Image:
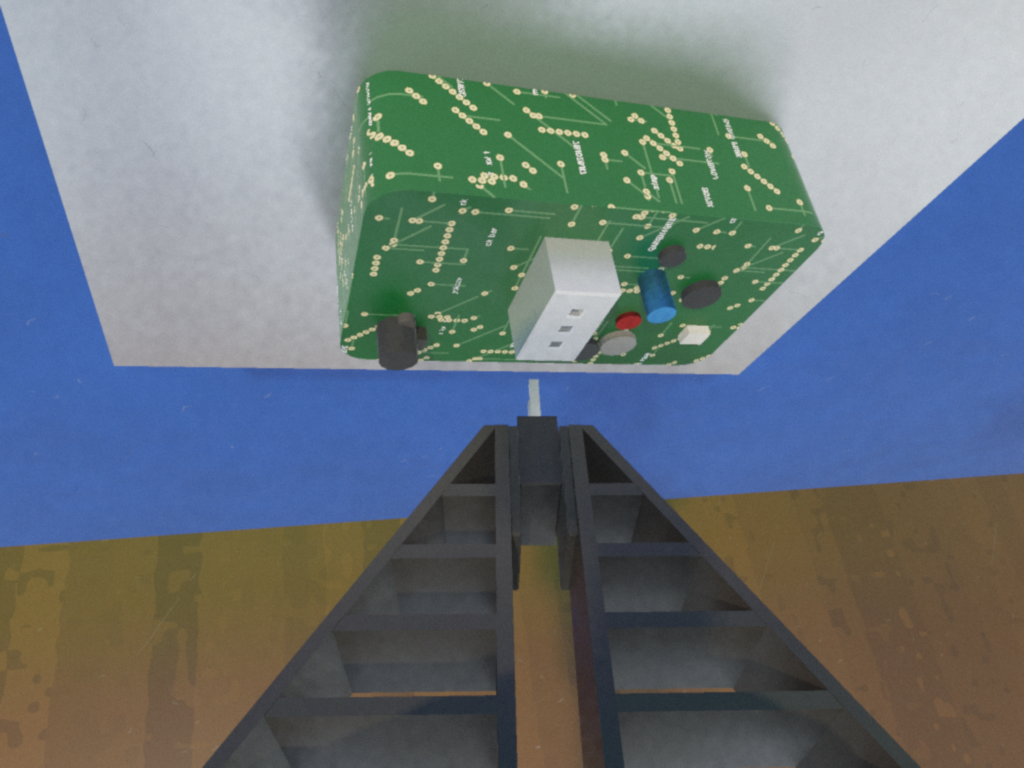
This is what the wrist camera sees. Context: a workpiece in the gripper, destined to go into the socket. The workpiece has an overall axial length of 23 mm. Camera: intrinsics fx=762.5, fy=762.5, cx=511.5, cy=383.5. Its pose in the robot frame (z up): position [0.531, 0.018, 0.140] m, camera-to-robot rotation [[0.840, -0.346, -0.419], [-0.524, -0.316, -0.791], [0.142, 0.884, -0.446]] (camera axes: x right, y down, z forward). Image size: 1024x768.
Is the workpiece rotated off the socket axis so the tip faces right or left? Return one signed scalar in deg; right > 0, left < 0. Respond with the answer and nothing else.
+4
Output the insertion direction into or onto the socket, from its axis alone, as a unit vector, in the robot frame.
[0.00, 0.00, -1.00]
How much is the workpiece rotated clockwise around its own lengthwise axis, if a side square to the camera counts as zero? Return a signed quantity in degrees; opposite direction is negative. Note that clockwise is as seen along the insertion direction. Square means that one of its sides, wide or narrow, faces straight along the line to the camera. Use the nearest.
+4
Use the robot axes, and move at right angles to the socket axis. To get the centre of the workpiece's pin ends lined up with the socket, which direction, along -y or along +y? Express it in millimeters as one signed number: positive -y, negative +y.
-1.4
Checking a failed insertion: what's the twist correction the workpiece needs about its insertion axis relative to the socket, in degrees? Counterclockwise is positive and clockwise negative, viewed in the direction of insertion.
-14°
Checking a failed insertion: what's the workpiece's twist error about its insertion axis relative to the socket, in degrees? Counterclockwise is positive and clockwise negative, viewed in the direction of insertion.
14°
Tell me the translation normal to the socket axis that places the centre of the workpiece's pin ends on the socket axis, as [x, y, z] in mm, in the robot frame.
[9.4, 1.4, 0.0]
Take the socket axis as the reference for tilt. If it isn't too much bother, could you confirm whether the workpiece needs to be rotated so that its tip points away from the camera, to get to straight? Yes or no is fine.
No
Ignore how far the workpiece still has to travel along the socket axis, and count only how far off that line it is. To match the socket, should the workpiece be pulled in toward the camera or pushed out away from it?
Pulled in
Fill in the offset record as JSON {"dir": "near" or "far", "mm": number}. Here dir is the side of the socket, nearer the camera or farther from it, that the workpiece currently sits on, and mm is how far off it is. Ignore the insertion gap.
{"dir": "far", "mm": 5.1}
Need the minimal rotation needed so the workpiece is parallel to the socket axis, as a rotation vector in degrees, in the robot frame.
[18, -4, 0]
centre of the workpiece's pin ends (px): (532,403)
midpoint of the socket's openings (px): (566,330)
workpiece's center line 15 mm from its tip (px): (536,473)
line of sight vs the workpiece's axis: 47 deg
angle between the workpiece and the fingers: 0 deg
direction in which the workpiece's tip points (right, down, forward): [-0.02, -0.72, 0.70]
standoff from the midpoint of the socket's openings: 10.0 mm
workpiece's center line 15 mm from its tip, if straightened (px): (546,486)
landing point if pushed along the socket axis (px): (523,353)
